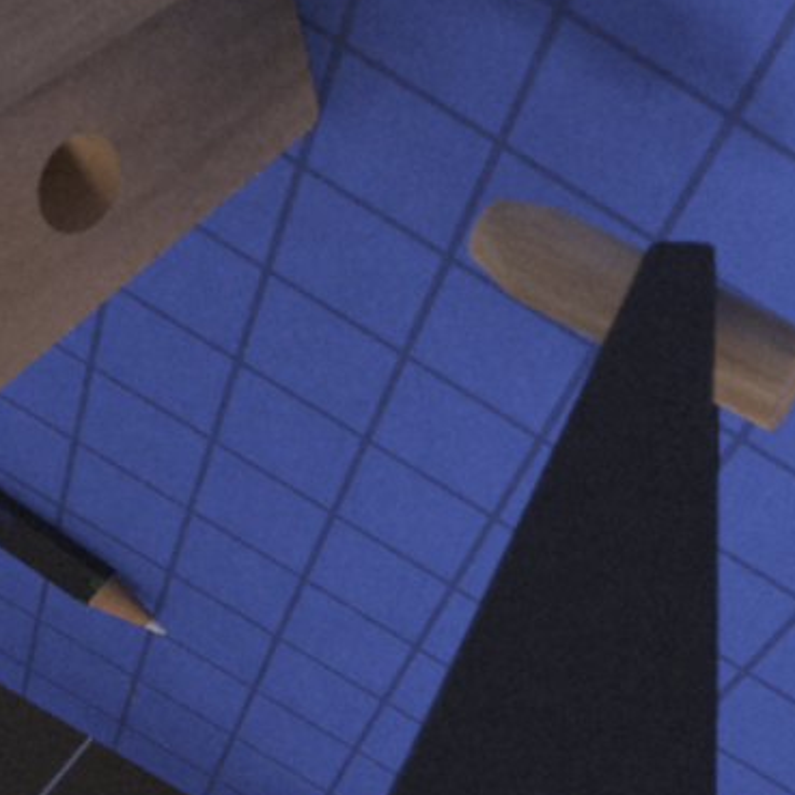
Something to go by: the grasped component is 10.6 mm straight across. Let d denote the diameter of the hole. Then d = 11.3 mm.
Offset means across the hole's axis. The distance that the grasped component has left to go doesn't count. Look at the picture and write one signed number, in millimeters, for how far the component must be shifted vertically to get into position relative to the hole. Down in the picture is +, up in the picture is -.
+5 mm
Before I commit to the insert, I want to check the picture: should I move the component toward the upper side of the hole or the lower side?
Move it toward the lower side in the picture.
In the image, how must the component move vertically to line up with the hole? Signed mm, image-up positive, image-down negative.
-5 mm
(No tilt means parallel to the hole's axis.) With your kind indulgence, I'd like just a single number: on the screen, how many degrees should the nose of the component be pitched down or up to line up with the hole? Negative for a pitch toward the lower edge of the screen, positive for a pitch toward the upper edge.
-13°
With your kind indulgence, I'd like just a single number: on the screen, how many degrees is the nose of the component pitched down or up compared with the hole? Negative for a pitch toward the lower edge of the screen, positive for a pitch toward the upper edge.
+13°
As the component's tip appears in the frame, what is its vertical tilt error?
Tip tilted up
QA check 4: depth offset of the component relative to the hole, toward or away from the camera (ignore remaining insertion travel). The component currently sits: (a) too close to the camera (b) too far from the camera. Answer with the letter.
b
